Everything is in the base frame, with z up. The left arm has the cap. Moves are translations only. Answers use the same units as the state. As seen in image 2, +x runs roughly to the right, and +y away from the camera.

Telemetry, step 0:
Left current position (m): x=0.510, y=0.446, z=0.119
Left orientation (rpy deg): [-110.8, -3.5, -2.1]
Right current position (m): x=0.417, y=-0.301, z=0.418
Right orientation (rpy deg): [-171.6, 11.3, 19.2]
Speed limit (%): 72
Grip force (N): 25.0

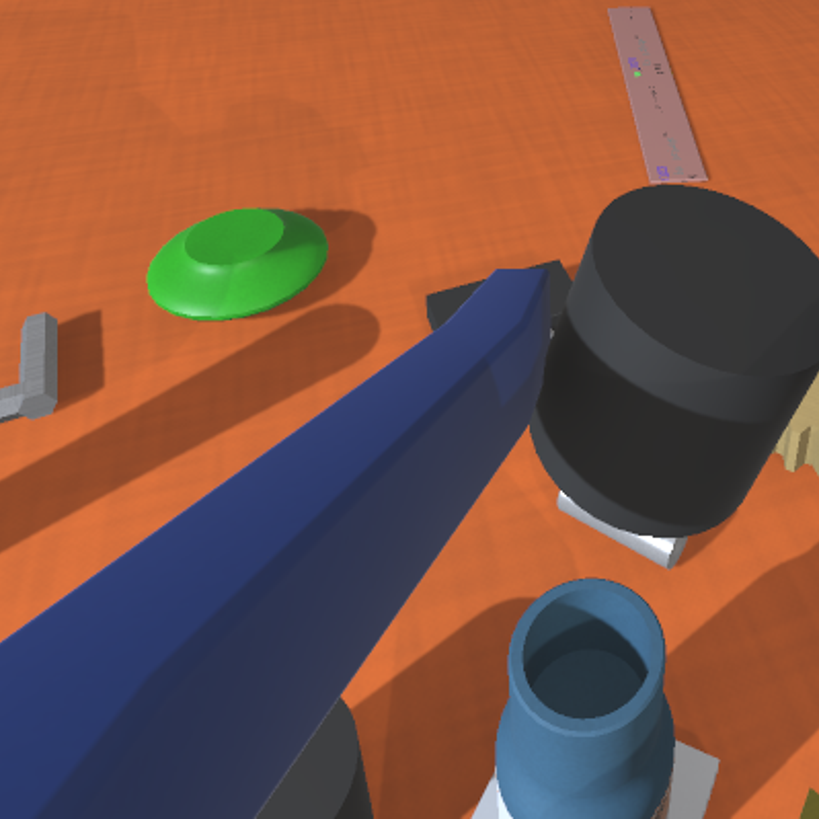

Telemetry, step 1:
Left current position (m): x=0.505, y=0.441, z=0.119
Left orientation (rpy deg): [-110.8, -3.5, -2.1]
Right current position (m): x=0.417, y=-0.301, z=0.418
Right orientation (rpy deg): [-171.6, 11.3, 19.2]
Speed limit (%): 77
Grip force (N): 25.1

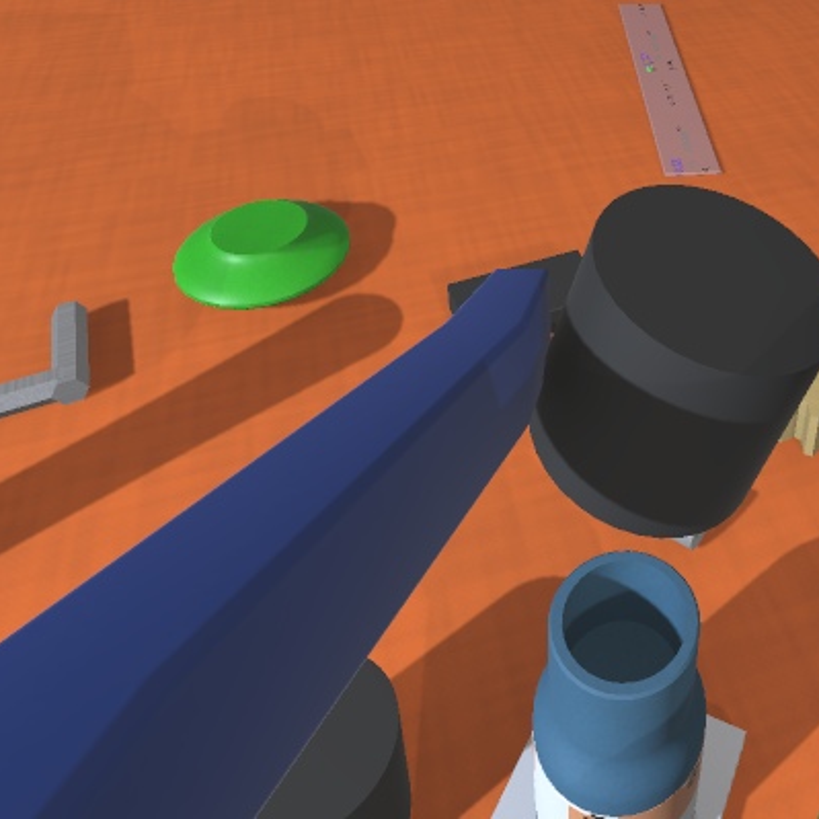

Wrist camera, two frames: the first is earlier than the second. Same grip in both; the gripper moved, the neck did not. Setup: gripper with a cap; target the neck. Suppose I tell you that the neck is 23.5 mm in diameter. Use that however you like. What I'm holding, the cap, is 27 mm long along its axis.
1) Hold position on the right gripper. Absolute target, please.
x=0.417, y=-0.301, z=0.418

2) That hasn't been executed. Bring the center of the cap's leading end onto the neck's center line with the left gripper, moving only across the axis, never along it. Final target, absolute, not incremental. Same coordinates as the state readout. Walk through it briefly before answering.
Now at x=0.505, y=0.441, z=0.119
Move by x=-0.001, y=0.006, z=0.000
x: 0.505 - 0.001 = 0.504
y: 0.441 + 0.006 = 0.447
z: 0.119 + 0.000 = 0.119
Final answer: x=0.504, y=0.447, z=0.119
